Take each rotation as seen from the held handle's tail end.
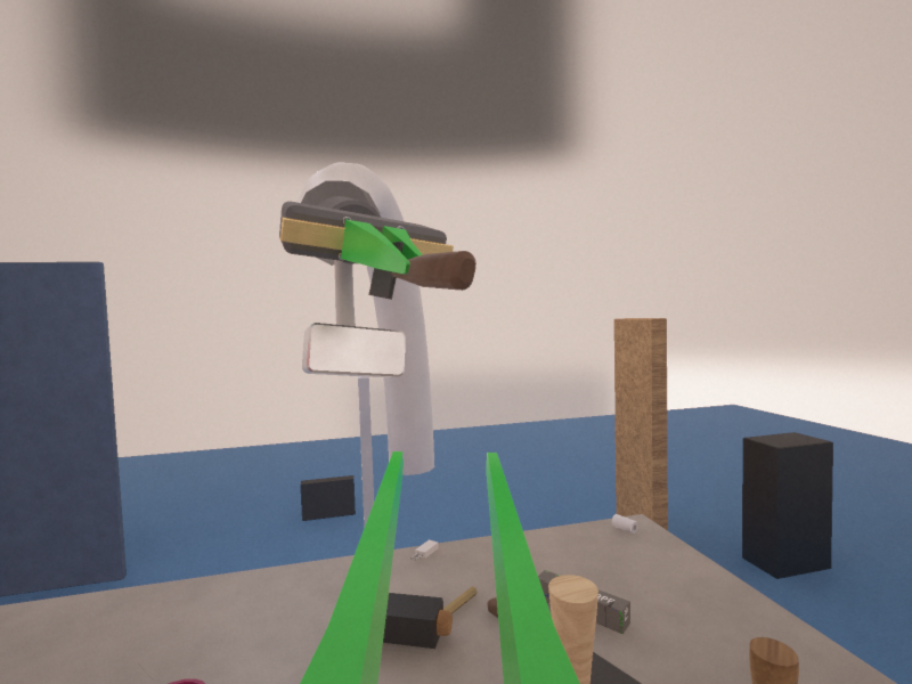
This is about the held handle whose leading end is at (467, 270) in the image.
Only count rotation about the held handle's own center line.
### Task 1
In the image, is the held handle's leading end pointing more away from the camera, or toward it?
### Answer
toward

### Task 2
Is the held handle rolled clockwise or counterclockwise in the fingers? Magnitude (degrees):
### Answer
counterclockwise, 6°

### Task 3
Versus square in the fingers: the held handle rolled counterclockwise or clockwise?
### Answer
counterclockwise
